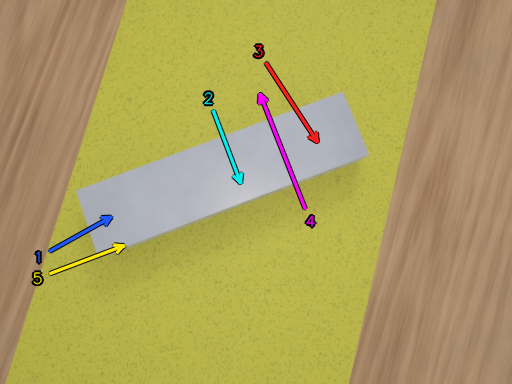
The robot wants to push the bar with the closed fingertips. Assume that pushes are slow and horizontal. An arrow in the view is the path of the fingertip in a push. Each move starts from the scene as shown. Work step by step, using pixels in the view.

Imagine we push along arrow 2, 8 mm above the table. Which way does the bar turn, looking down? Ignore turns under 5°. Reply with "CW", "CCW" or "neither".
Center of mass: (224, 174)
Path: (213, 111) to (240, 182)
Looking along the push, its line passes 8 mm left of the center of mass.
Pushing on the left turns it clockwise.
Answer: CW

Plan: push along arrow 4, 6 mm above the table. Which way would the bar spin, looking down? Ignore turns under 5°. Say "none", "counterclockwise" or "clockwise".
Center of mass: (224, 174)
Path: (304, 208) to (260, 94)
Looking along the push, its line passes 41 mm right of the center of mass.
Pushing on the right turns it counterclockwise.
Answer: counterclockwise
